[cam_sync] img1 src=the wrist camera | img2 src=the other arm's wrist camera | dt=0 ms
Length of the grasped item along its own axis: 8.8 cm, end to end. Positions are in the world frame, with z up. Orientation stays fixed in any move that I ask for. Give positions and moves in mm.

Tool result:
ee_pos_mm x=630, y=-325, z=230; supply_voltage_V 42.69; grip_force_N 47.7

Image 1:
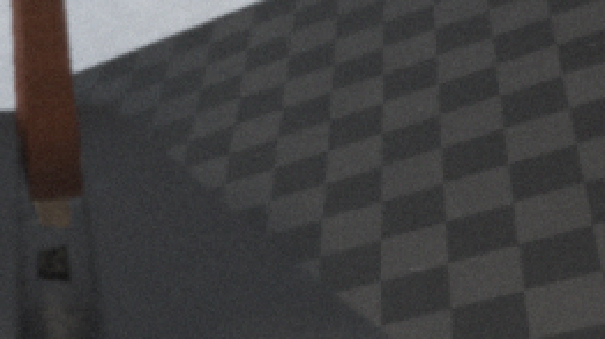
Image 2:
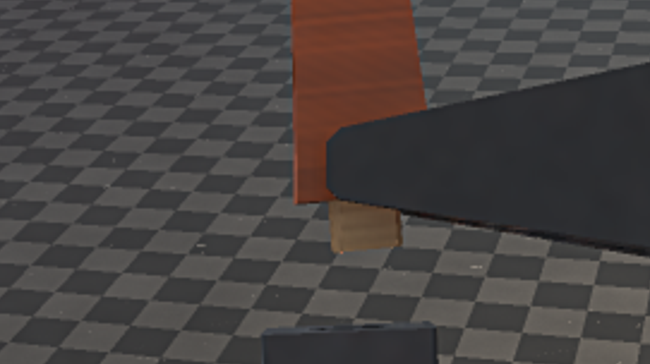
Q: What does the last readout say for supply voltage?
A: 42.69 V
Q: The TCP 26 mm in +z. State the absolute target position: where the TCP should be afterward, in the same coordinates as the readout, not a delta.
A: x=630, y=-325, z=256
